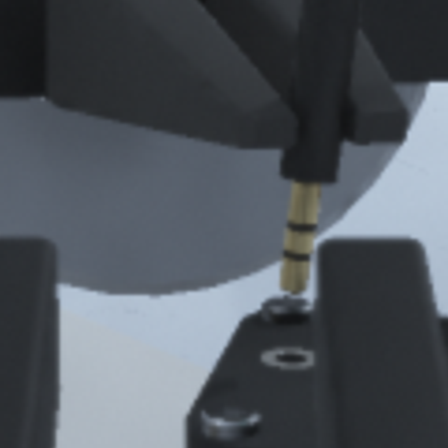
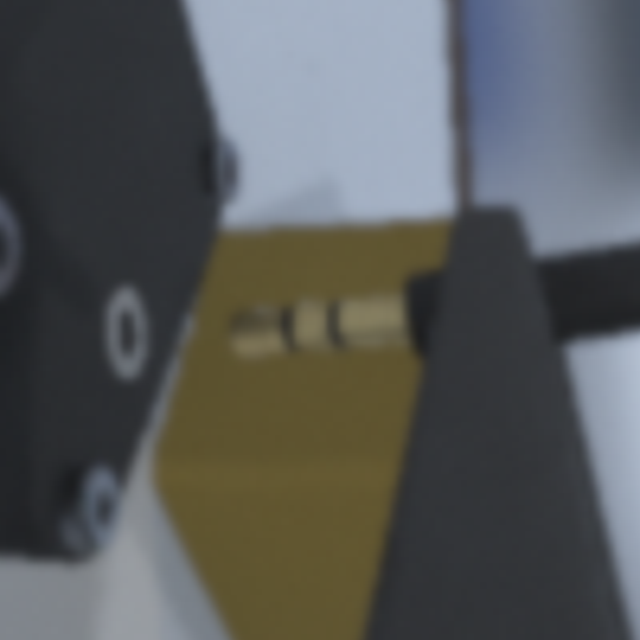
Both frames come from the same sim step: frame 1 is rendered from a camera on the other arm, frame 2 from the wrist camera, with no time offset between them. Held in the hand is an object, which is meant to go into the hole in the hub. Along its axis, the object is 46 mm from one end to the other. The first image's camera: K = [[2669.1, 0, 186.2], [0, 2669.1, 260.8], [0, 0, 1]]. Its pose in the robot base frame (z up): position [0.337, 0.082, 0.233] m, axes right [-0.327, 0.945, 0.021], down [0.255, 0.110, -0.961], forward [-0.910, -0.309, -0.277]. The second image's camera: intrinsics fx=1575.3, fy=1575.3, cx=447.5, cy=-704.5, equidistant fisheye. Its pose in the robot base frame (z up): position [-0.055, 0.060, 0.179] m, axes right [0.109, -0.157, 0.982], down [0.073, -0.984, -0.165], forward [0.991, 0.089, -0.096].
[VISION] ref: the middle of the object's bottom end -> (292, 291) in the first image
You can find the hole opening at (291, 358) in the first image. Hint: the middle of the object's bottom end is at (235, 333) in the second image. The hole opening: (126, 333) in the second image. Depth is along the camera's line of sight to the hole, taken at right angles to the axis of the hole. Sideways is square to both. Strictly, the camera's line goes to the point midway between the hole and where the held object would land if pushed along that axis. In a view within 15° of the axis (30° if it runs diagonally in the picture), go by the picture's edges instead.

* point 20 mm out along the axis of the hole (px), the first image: (296, 197)
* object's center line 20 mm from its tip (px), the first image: (314, 127)
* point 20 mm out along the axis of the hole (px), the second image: (389, 327)
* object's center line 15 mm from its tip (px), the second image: (431, 315)
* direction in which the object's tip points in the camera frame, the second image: [-0.96, 0.25, 0.14]
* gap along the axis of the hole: 8.4 mm
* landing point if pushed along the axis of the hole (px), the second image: (127, 333)
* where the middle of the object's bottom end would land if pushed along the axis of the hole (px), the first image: (290, 358)

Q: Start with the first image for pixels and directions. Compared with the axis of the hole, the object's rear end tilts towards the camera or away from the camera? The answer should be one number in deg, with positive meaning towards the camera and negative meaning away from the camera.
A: -1

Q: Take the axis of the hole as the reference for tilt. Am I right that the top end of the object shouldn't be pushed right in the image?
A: Yes

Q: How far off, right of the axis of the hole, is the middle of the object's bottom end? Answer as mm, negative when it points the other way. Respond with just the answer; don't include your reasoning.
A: -0.1
